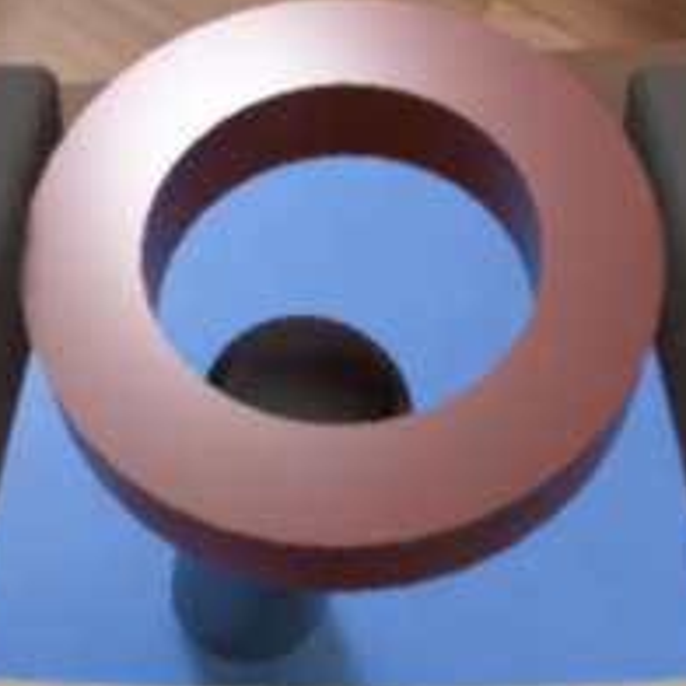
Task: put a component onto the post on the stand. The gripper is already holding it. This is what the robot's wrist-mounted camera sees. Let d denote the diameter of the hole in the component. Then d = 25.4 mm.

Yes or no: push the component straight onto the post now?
No. Tilt the component's rear end 10 degrees right, pivoting on its leading end. Then slide it straight on.
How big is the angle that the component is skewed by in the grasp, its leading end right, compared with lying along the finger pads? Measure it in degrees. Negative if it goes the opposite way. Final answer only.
2
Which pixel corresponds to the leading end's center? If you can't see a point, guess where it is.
(344, 310)
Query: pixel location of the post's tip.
(310, 403)
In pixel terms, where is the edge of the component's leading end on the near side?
(253, 582)
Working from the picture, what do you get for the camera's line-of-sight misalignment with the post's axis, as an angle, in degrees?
24 degrees
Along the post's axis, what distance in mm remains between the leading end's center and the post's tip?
19 mm
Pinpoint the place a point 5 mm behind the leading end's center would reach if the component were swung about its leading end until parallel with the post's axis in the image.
(355, 277)
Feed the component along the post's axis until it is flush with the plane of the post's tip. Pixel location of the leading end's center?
(310, 413)
